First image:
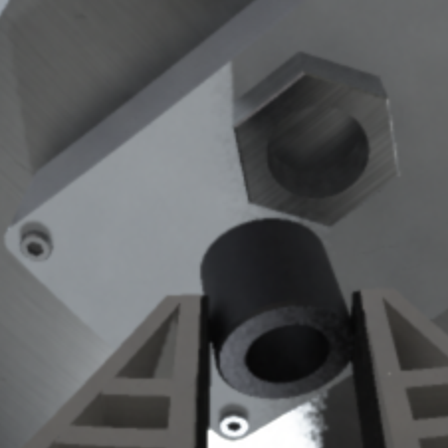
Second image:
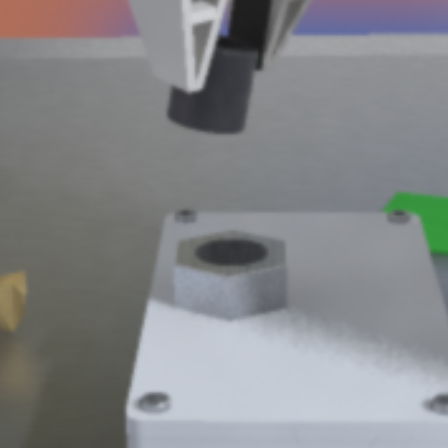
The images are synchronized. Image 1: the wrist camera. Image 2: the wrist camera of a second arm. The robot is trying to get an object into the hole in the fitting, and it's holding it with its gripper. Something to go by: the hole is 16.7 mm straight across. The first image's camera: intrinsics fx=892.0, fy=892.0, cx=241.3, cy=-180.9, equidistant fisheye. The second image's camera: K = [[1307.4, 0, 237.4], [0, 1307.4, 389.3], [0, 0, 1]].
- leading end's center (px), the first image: (263, 268)
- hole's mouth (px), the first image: (318, 153)
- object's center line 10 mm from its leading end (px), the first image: (277, 318)
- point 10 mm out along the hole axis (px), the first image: (323, 180)
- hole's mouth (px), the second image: (231, 252)
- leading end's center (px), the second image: (205, 121)
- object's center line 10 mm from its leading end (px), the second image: (213, 74)
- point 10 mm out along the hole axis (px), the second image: (231, 209)
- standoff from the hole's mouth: 32.4 mm
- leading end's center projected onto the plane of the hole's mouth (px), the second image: (208, 266)
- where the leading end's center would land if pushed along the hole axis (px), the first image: (258, 164)
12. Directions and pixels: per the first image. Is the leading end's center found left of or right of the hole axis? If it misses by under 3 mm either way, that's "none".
left
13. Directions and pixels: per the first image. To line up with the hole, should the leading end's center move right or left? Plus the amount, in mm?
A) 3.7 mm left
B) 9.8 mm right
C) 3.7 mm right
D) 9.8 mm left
B
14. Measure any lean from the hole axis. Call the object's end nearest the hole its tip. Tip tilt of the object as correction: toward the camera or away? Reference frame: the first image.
As correction, the tip should be tilted 8.1° away from the camera.
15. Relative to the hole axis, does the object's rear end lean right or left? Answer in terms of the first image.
right
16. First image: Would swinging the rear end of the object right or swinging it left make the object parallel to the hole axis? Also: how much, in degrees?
6.9° left
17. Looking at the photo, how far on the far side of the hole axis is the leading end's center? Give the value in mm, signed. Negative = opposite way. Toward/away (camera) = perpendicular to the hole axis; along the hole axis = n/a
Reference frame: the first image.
0.5
